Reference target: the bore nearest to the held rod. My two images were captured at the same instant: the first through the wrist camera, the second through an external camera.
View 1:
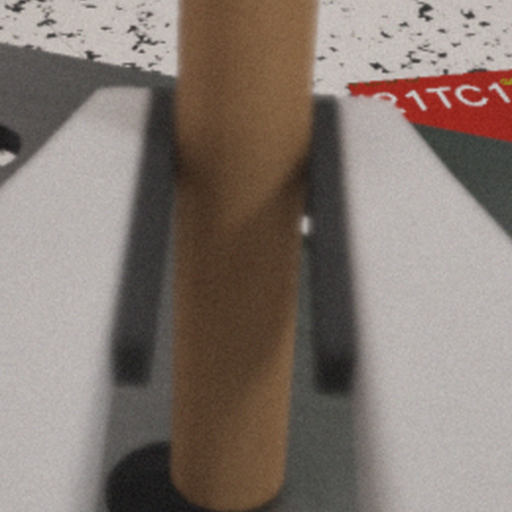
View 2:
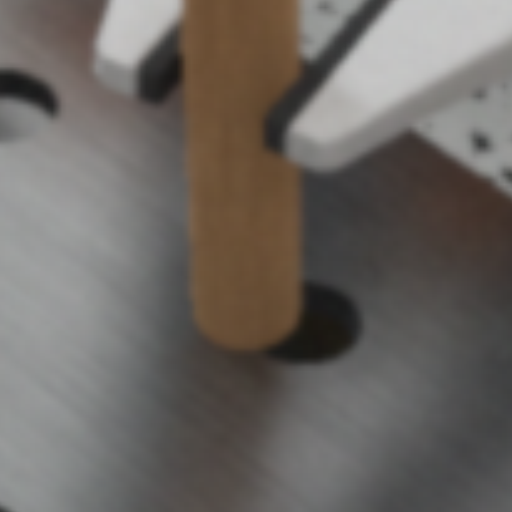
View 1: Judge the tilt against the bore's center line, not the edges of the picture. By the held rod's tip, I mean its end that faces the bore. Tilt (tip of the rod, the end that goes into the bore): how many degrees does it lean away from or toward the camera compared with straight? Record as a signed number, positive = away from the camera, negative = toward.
-8°
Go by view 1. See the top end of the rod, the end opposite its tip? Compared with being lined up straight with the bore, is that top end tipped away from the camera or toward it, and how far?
Away from the camera, 8 degrees.
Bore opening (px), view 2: x=301, y=322
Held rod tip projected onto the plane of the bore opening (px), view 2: x=245, y=314
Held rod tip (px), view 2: x=246, y=308
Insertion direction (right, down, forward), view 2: [-0.10, 0.71, 0.70]
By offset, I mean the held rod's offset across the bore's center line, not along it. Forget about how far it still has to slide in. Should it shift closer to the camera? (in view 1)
Yes
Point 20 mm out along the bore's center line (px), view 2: x=316, y=166
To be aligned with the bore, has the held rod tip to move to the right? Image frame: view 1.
No
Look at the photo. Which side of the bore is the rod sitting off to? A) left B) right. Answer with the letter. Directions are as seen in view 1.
B
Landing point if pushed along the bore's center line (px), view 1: x=227, y=476
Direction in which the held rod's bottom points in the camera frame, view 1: [-0.03, 0.89, 0.46]
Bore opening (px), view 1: x=170, y=490
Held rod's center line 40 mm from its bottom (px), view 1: x=246, y=54
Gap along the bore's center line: 1 mm
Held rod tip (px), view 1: x=227, y=470
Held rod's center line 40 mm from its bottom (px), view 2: x=240, y=13
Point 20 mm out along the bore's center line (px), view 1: x=169, y=323
